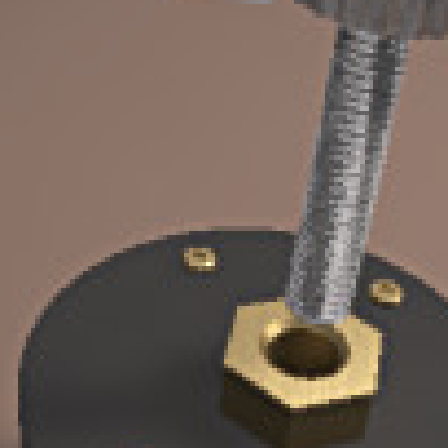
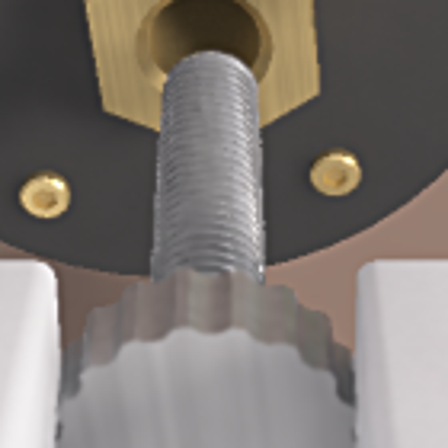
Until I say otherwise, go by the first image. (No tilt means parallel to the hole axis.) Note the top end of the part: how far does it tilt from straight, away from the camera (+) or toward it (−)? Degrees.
4°

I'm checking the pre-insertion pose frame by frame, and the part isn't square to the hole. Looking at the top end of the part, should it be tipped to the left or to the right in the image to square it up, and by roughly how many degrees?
To the left, about 2°

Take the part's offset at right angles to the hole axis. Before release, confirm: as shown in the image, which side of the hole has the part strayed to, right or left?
Right
